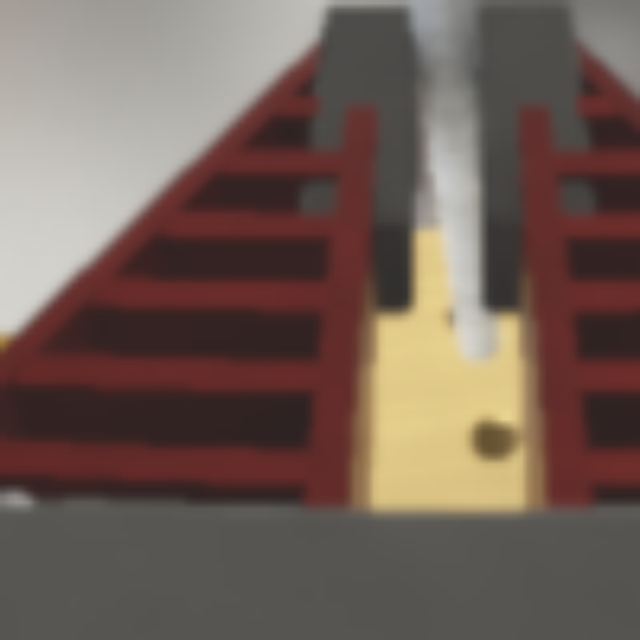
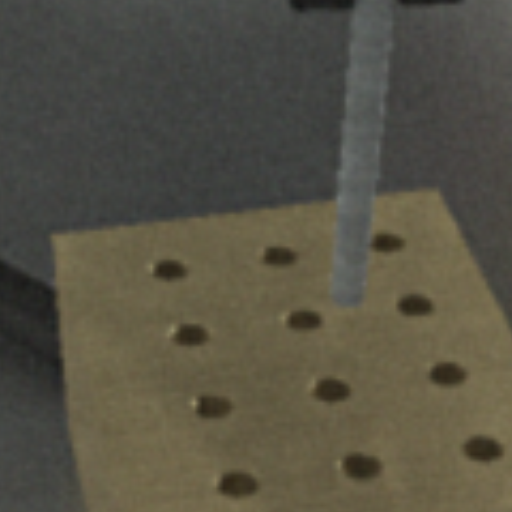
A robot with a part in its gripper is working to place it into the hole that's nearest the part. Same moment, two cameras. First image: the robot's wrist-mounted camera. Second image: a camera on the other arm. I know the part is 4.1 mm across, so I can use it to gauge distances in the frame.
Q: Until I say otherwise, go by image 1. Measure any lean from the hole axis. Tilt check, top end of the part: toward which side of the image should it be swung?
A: Right
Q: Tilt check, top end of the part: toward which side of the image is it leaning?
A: Left
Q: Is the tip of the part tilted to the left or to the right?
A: The tip is tilted to the right.
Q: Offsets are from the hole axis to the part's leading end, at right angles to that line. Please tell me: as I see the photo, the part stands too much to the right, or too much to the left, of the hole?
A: Too much to the left
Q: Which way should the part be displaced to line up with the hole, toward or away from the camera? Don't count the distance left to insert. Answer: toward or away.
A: toward
